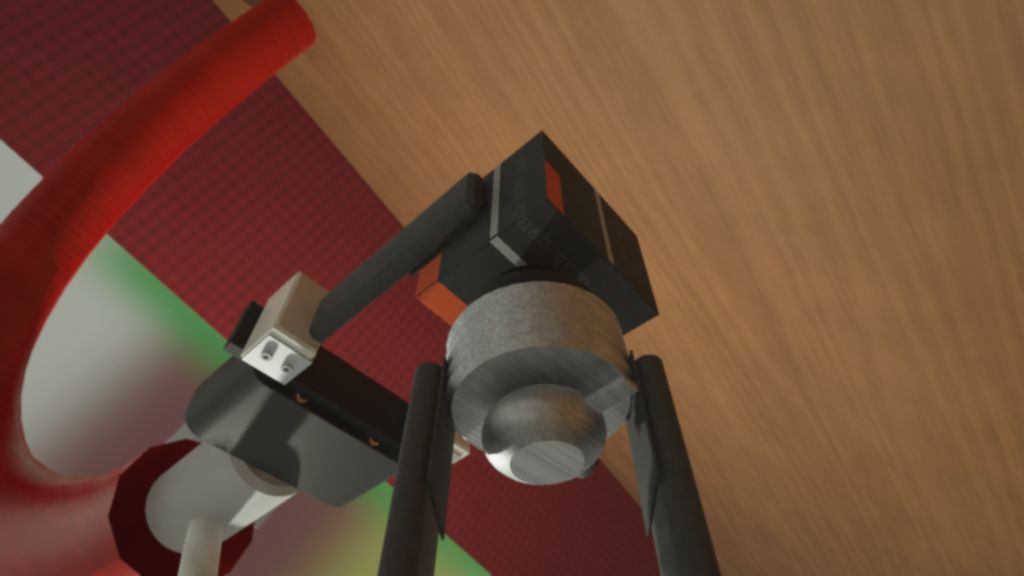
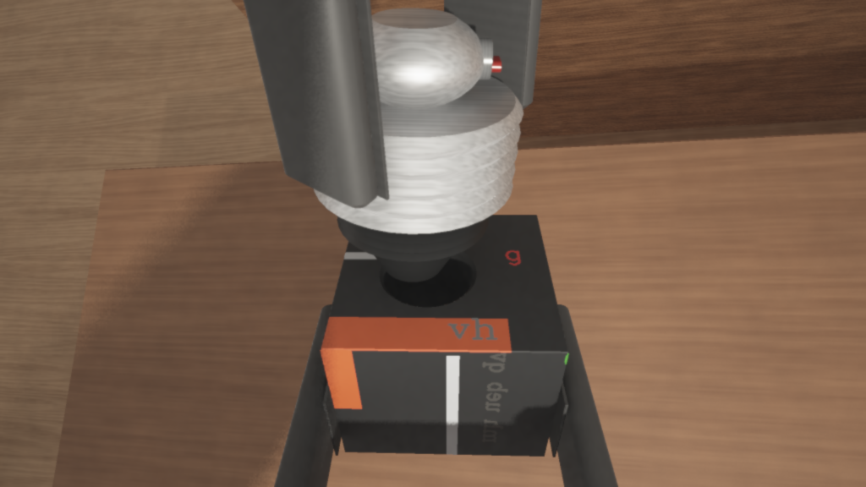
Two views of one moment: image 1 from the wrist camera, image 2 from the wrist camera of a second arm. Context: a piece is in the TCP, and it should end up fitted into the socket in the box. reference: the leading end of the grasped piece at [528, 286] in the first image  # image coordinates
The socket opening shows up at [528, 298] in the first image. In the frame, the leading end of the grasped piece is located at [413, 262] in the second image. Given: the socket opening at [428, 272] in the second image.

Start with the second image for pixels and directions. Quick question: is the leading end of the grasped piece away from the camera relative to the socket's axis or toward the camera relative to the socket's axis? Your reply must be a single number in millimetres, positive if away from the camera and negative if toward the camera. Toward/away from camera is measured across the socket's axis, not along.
+3.3

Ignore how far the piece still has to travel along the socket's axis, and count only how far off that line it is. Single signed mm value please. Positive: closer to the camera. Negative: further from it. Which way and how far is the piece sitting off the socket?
-3.3

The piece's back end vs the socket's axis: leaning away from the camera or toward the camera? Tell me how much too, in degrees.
away, 1 degree

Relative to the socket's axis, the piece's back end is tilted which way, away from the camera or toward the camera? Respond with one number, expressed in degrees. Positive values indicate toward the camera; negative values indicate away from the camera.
-1

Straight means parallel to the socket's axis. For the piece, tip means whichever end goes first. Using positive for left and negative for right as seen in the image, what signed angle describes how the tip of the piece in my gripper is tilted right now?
3°

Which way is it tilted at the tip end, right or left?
left

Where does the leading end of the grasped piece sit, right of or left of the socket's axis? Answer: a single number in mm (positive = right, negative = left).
-3.7
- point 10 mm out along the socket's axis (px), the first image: [529, 321]
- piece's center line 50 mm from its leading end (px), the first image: [543, 430]
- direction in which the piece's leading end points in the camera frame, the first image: [-0.04, -0.63, 0.77]
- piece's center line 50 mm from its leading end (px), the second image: [414, 63]
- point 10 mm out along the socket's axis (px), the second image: [427, 240]
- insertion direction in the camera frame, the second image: [0.02, 0.78, 0.62]
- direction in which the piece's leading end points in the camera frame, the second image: [-0.03, 0.80, 0.60]
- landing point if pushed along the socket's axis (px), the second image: [413, 264]
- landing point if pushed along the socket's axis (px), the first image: [528, 285]
